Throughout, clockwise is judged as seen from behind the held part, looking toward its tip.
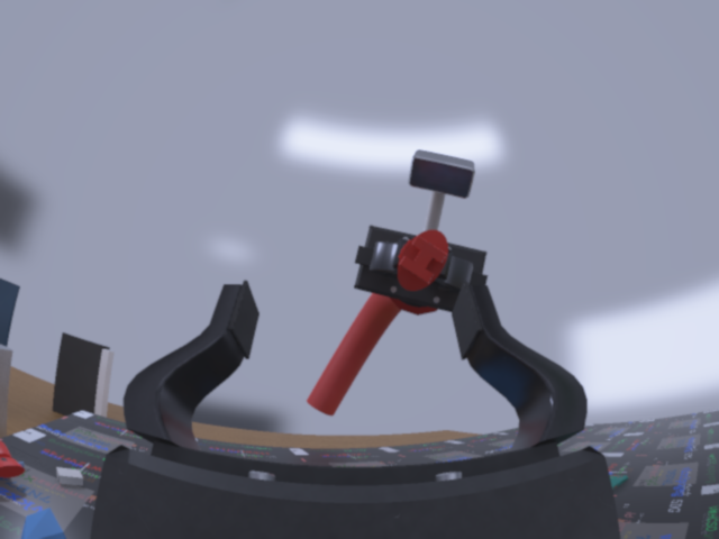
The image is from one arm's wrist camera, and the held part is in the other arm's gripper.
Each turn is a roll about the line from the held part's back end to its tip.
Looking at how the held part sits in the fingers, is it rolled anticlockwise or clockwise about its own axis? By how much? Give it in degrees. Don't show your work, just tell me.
20 deg anticlockwise
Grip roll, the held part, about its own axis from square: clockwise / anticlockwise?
Anticlockwise
